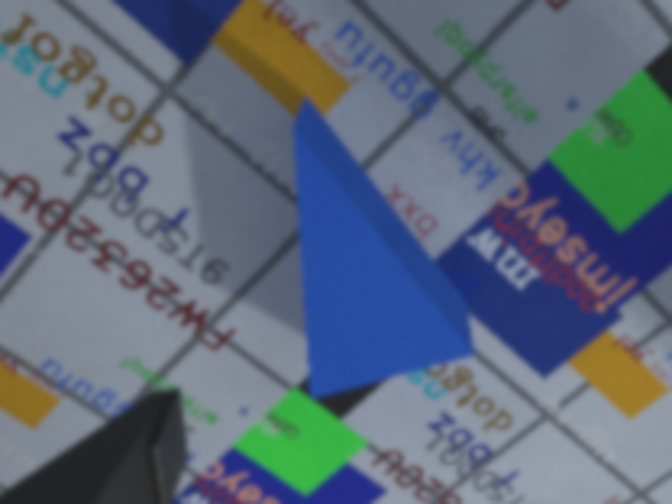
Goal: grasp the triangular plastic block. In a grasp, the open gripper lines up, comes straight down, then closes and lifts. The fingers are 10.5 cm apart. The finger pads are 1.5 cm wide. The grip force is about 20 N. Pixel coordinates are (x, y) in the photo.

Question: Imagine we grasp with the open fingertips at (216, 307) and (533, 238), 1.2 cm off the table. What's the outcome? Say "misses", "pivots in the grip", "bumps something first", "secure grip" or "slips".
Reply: secure grip
